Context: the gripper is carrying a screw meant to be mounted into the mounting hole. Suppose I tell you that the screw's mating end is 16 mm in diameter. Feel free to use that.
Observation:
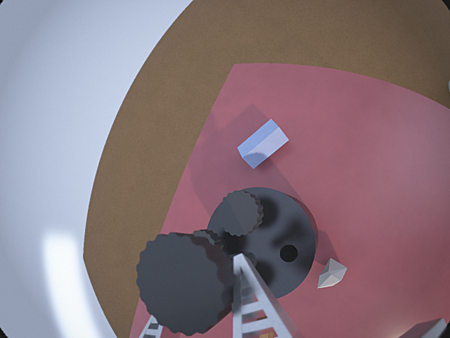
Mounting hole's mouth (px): [288, 253]
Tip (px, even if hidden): [247, 261]
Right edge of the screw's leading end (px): [256, 261]
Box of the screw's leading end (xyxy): [238, 251, 256, 269]
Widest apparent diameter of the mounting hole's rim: 18 px
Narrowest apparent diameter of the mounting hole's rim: 18 px
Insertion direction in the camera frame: [0.55, 0.23, 0.80]
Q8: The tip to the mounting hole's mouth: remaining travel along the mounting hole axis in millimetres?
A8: Hard to tell at this size: roughly 28 to 46 mm. A closer look would settle it.
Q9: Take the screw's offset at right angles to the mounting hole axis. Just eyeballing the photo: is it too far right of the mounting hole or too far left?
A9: It's too far left.
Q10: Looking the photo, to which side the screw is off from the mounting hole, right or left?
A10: Left
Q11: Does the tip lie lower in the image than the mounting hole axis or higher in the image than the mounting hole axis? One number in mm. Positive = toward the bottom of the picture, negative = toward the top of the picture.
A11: -1.9
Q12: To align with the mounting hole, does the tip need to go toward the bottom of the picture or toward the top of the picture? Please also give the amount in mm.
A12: Down, 1.9 mm
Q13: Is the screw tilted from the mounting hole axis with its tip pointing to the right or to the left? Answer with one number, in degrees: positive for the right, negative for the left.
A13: -9
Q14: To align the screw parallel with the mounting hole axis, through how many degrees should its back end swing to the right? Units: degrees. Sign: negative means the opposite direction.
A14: -9
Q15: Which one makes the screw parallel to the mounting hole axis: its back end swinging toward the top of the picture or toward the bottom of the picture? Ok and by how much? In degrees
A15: Down, 8 deg
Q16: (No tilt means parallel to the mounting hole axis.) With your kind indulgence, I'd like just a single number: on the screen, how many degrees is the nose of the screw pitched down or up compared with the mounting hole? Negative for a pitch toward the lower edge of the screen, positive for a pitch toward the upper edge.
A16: -8°
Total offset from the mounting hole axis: 23.8 mm
